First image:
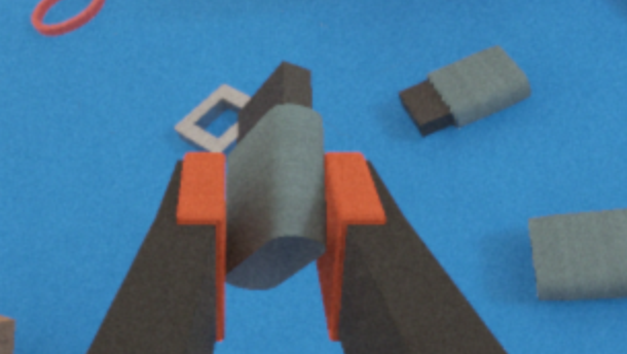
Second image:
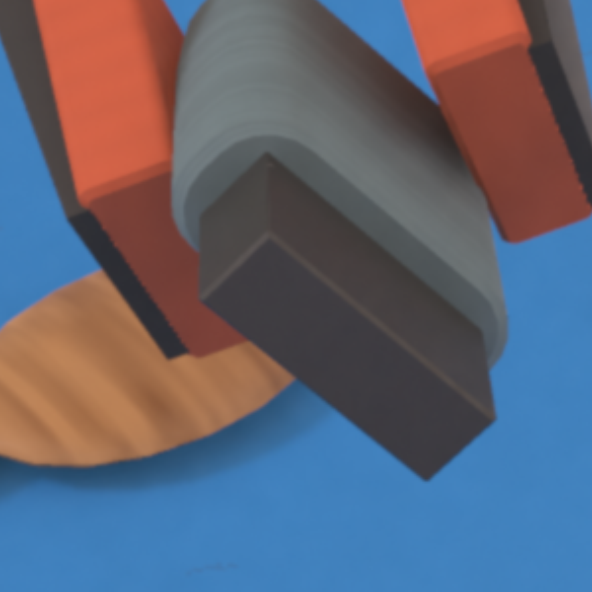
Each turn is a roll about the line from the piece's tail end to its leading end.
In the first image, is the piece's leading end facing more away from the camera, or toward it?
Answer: away

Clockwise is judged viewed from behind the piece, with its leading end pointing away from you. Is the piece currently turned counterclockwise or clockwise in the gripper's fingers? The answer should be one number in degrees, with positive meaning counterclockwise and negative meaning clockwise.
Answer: -26

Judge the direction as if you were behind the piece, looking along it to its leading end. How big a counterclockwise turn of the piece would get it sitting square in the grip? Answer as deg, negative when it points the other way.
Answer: +26

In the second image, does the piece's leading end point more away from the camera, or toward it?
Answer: toward

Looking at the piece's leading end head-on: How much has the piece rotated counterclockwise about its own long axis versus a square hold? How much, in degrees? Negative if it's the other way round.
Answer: +26
